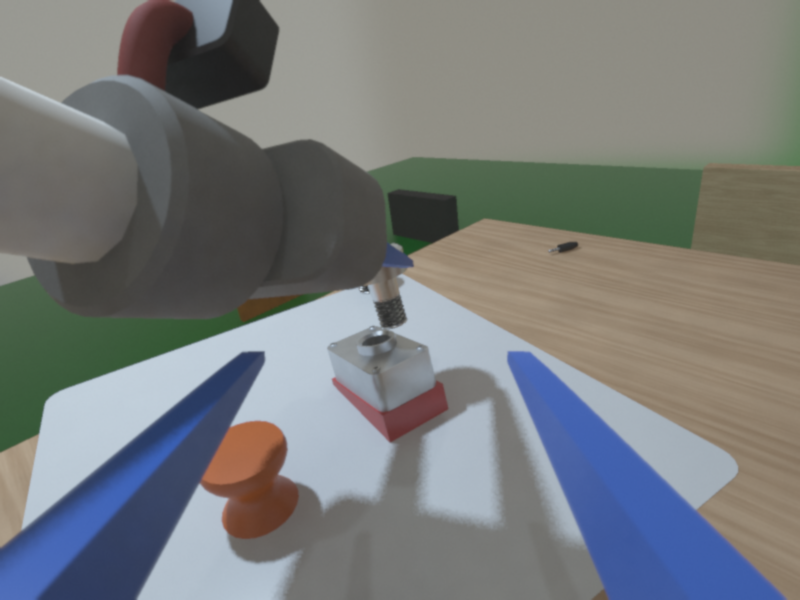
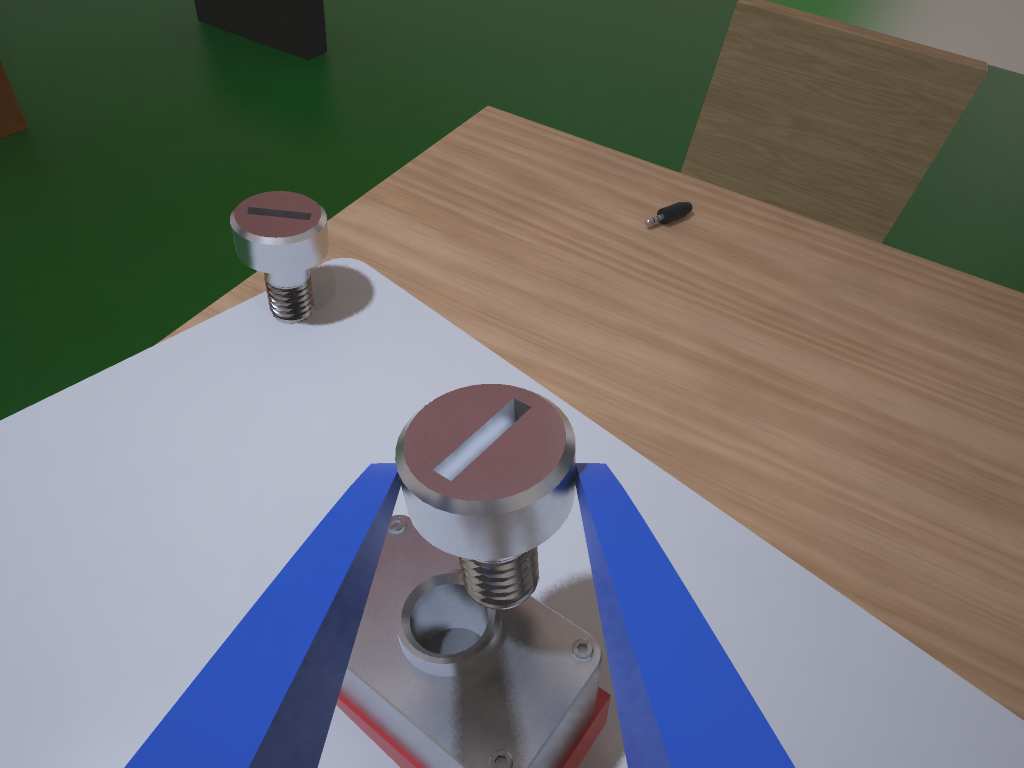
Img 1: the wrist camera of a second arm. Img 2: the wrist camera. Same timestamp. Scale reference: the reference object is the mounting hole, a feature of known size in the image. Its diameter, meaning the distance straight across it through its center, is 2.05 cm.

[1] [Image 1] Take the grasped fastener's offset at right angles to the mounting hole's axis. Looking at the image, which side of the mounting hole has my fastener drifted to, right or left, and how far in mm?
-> Right, 15.0 mm
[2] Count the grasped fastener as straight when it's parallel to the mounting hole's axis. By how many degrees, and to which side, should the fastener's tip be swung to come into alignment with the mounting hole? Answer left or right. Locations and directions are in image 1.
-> 2 degrees, left
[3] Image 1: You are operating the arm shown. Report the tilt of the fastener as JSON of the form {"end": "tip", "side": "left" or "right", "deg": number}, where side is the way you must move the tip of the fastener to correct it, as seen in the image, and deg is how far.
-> {"end": "tip", "side": "left", "deg": 2}
